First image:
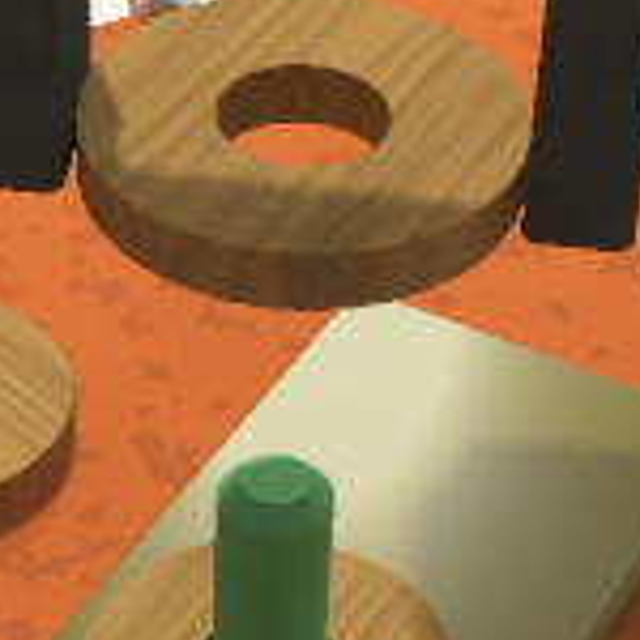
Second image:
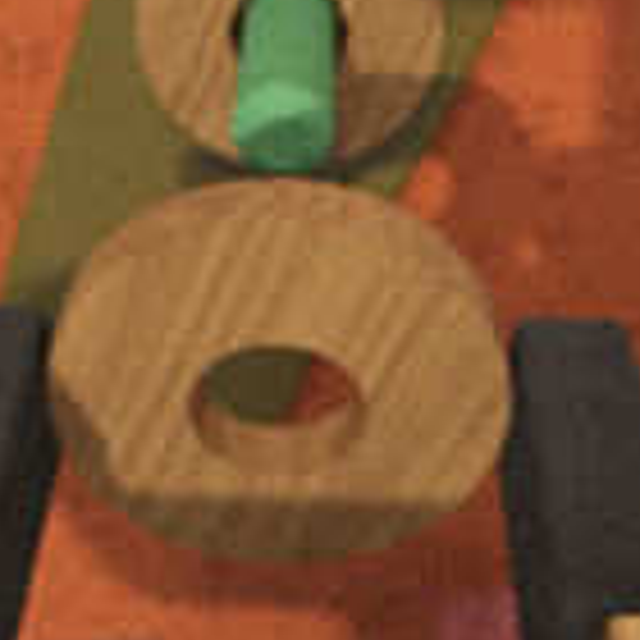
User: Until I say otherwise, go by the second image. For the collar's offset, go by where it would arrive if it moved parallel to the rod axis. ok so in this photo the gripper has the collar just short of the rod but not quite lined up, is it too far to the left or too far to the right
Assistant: too far to the right

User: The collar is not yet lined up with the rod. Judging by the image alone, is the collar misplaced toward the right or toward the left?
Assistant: Toward the right
